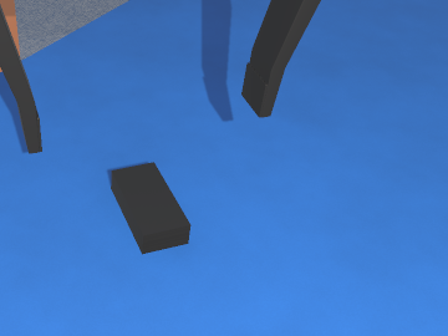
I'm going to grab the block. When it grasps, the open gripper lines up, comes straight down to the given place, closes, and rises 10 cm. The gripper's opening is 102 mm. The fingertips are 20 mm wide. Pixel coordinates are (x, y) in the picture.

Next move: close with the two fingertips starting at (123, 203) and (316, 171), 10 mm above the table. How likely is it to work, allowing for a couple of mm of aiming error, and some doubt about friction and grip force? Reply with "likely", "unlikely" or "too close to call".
too close to call
